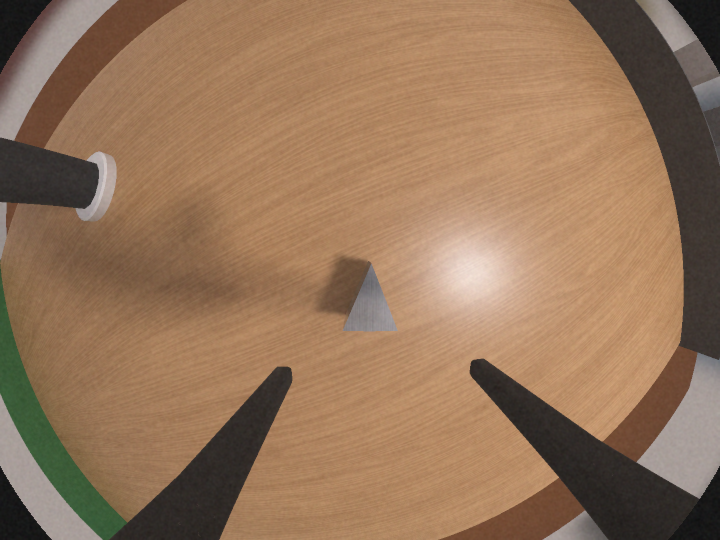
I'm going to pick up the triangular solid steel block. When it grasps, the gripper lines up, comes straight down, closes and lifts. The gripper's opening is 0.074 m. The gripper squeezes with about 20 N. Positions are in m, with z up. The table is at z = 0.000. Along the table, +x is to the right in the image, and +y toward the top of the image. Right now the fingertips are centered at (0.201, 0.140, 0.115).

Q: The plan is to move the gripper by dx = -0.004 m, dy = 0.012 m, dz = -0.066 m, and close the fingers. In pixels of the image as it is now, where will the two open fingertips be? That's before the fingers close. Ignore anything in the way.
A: (308, 309) and (423, 307)

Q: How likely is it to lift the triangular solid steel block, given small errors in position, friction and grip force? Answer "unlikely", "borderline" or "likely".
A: unlikely
